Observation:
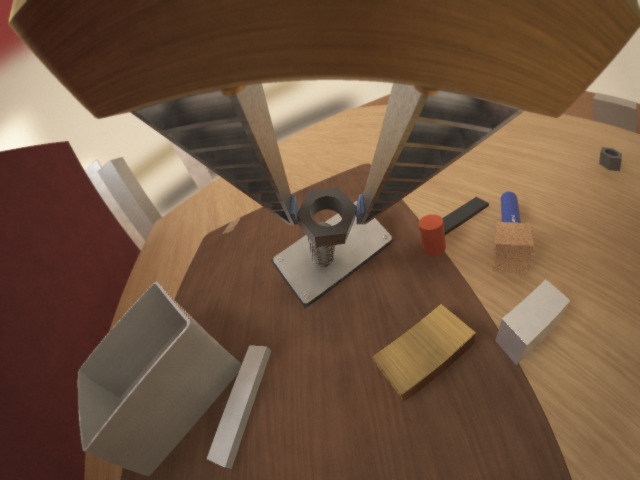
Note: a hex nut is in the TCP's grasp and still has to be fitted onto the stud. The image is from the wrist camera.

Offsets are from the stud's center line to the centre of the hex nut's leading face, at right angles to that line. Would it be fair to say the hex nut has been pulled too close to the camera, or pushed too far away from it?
pushed
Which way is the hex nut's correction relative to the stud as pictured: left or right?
Left
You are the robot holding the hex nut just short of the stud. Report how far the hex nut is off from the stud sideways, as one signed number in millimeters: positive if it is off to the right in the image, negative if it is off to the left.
+4 mm
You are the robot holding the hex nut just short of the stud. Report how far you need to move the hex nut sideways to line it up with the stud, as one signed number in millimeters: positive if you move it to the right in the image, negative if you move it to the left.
-4 mm
